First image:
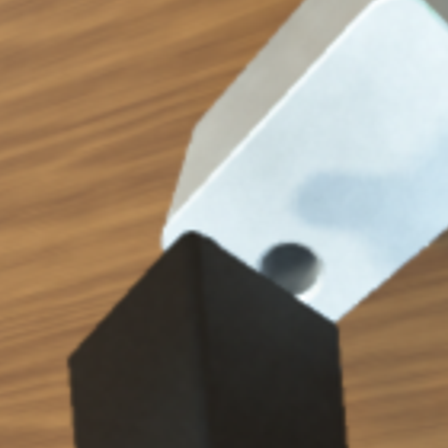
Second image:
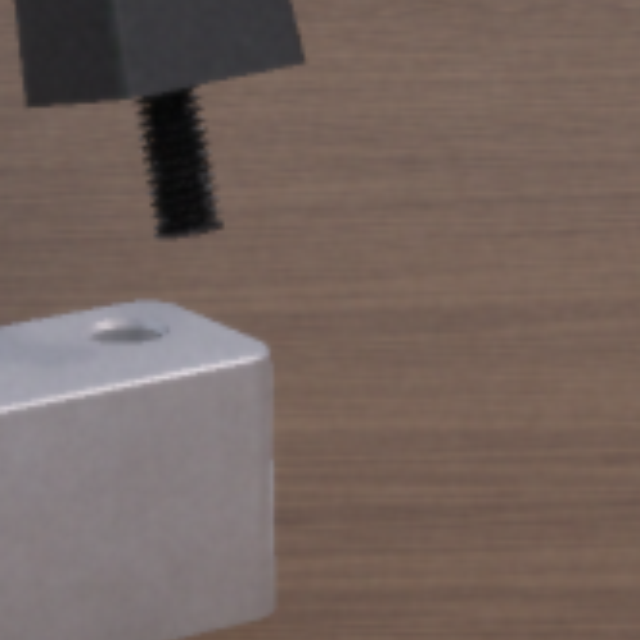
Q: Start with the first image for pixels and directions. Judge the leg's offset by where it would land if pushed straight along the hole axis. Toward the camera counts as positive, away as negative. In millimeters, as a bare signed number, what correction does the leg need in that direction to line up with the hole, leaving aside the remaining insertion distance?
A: -11
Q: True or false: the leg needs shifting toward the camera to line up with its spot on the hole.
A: False
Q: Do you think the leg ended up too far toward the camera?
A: Yes
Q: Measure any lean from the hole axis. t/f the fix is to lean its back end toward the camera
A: true
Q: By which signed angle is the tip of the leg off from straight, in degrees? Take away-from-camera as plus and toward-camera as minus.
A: -5.0°
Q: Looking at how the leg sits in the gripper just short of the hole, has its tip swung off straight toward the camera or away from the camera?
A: Its tip has swung 5.0° toward the camera.
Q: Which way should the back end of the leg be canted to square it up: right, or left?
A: It should be canted left.
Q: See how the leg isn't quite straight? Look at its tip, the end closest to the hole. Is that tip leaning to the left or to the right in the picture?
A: Left
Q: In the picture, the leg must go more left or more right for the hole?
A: More right
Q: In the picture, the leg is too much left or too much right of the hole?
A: Too much left
